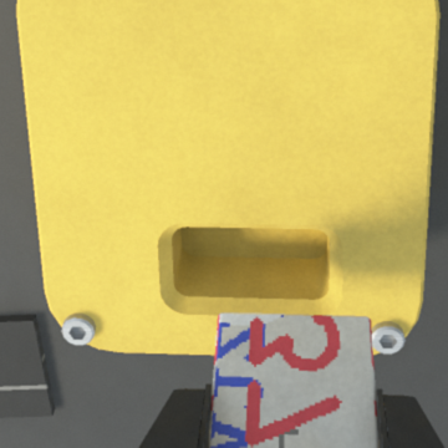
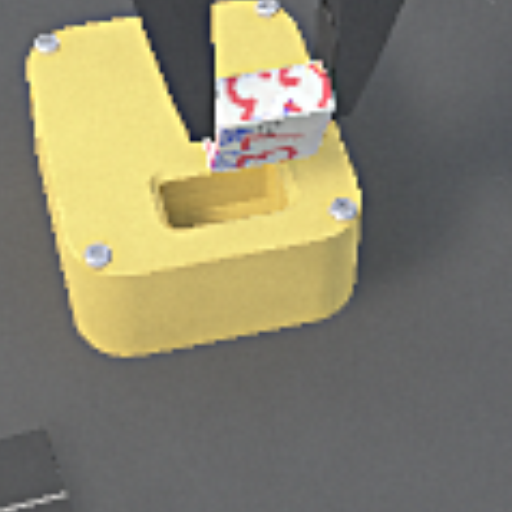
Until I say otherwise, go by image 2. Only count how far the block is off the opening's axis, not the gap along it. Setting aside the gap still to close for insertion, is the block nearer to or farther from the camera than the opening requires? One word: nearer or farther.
farther
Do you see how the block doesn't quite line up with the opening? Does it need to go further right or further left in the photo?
It needs to go further left.
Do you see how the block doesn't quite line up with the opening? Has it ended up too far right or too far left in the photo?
It's ended up too far right.
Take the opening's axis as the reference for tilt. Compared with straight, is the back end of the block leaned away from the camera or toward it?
Toward the camera
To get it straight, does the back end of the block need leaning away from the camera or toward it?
Away from the camera
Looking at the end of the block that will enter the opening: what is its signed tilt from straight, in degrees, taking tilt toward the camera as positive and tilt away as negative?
-21°
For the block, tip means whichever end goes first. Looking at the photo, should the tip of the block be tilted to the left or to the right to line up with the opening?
To the right.
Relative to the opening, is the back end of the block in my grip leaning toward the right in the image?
Yes
